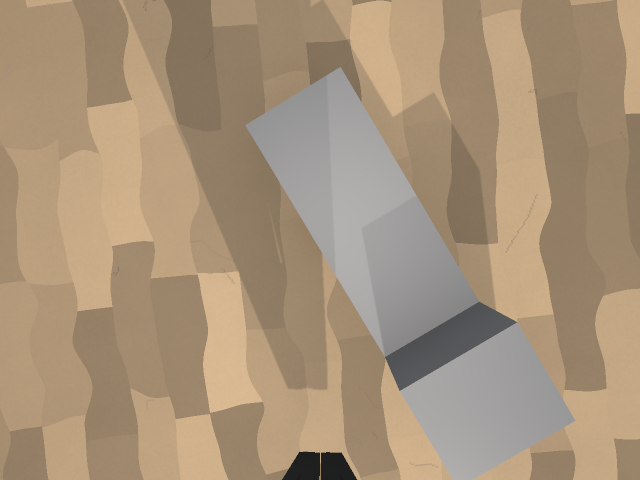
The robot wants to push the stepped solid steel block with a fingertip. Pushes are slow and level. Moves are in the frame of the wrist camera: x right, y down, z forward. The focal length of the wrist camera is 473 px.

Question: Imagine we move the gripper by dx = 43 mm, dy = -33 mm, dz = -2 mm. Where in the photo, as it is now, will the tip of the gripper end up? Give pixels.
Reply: (489, 339)

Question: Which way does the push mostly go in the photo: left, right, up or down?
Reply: right

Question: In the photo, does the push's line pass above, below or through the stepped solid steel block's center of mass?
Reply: Below it

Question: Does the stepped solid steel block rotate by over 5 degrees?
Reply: Yes
